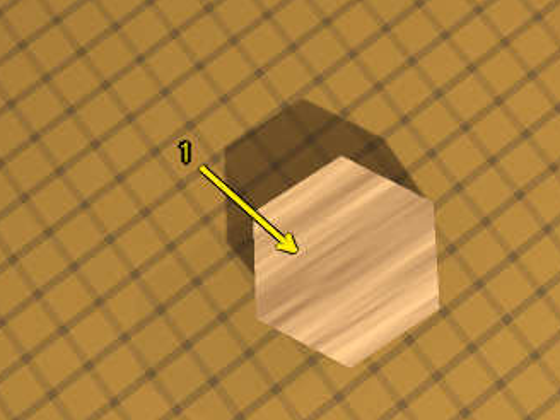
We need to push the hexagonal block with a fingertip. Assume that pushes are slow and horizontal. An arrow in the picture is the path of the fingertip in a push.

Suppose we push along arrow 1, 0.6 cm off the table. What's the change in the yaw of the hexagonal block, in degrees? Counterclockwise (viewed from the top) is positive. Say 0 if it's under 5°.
8
